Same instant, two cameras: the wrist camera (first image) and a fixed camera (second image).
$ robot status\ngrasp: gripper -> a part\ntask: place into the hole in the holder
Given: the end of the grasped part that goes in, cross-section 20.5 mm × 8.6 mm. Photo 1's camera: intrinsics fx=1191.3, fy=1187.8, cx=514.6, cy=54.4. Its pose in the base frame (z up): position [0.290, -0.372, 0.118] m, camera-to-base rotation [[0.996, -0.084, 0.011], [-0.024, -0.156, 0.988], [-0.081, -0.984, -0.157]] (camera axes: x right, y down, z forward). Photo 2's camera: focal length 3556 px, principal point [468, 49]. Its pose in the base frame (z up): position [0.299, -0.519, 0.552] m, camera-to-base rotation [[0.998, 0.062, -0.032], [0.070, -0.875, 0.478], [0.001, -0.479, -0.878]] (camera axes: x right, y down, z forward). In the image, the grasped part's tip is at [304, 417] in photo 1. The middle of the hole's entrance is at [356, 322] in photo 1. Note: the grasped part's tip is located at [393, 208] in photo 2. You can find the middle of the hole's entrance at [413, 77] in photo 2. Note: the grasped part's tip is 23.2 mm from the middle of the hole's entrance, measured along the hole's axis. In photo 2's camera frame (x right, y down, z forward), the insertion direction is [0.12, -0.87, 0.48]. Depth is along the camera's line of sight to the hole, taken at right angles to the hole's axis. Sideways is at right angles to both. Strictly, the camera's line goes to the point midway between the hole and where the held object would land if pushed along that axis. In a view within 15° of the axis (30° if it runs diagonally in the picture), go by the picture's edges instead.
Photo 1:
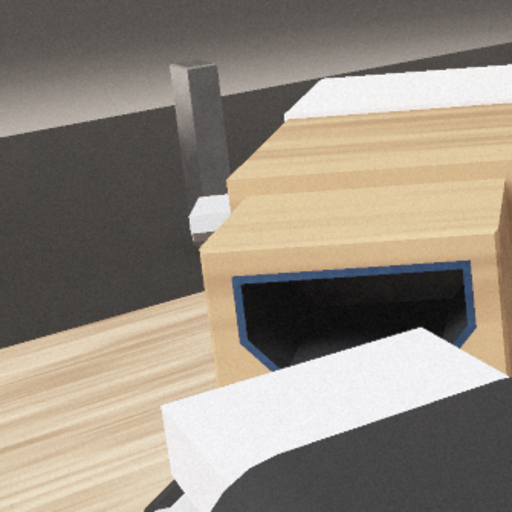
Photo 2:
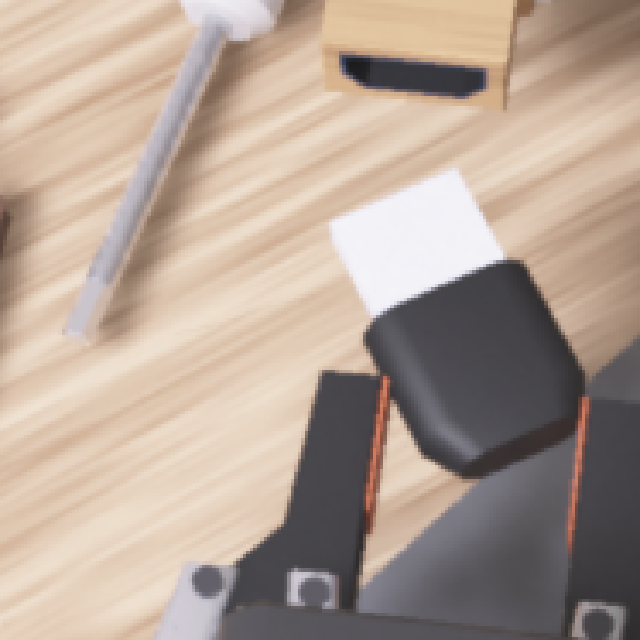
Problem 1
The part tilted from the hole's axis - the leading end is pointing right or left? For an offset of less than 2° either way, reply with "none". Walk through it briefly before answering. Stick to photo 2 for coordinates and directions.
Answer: Leading end at [393, 208]
30 mm back along its center line: [481, 372]
If it were straight, that would be at [366, 393]
The difference has a component of 110.8 px right
At about 6.93 px/mm, that's 110.8 / 6.93 = 16.0 mm
Its back end leans asin(16.0 / 30) = 32° that way, so its leading end points left
Answer: Left
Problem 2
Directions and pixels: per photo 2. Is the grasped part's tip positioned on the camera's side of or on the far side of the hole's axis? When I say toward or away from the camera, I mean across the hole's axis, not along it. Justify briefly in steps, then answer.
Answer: Photo 2: leading end at [393, 208], hole at [413, 77]
Photo 1: leading end at [304, 417], hole at [356, 322]
Let g be the gap along the axis, d the offset away from photo 2's camera, and s the offset to the right in photo 2
s ≈ -0.1 mm
In photo 2 it looks 19.7 mm out along the axis: 0.88 g + 0.47 d = 19.7
In photo 1 it looks 7.8 mm out along the axis: 0.4 g + 0.84 d - 0.35 s = 7.8
Solving: g = 23.4 mm, d = -1.9 mm
Answer: Camera's side
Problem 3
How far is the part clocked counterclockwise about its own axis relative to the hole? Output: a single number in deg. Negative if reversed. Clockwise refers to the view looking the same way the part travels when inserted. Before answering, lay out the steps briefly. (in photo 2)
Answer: Across its leading end, its midline runs from [330, 235] to [455, 181]
Matched to the hole, that would run from [330, 234] to [455, 182]
So it's rolled about 1° counterclockwise
Answer: 1
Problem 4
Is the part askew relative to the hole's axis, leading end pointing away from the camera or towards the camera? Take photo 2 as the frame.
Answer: Away
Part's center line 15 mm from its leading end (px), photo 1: [388, 490]
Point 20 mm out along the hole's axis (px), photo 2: [396, 194]
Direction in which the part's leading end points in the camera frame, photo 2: [-0.43, -0.77, 0.47]
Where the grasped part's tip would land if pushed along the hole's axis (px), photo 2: [413, 71]
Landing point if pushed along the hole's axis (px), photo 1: [354, 304]
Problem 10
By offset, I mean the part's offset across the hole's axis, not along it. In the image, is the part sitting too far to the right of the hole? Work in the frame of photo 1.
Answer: No
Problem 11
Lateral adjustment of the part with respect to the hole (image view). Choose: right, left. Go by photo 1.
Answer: Right
